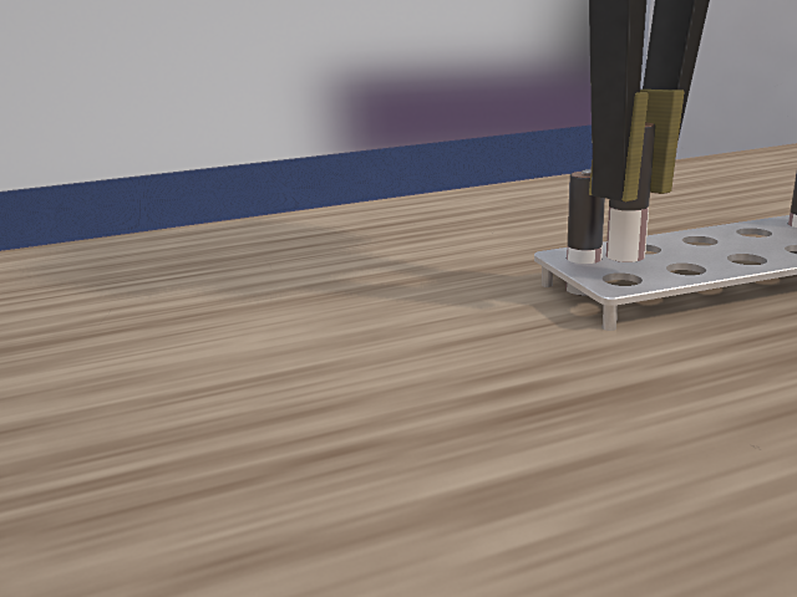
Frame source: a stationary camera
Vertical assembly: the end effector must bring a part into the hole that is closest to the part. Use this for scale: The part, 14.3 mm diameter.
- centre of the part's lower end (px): (625, 257)
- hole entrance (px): (622, 279)
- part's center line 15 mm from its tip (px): (627, 219)
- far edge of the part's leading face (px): (625, 251)
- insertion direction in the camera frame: [0.06, 0.93, 0.37]
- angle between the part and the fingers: 3°
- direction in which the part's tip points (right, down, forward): [0.06, 0.93, 0.37]
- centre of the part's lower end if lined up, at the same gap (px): (623, 260)
